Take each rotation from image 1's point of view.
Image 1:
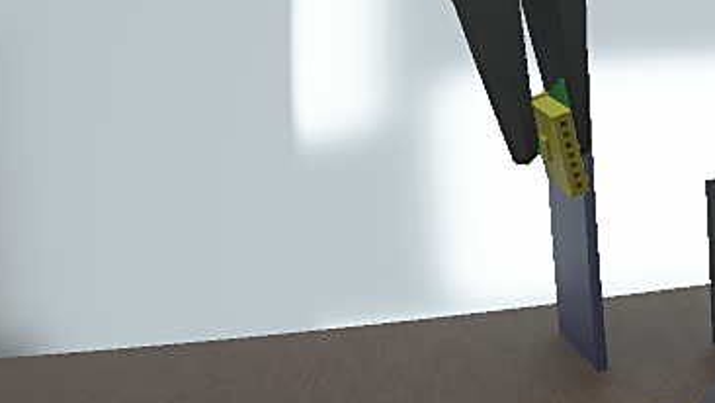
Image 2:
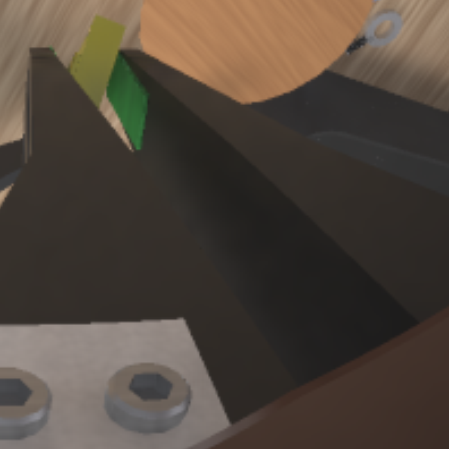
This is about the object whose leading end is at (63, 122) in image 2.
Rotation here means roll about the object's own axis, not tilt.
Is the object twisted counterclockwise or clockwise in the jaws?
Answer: Counterclockwise
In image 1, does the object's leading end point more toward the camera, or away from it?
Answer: Toward
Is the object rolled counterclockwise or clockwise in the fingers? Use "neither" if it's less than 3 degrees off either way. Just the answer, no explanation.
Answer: Counterclockwise
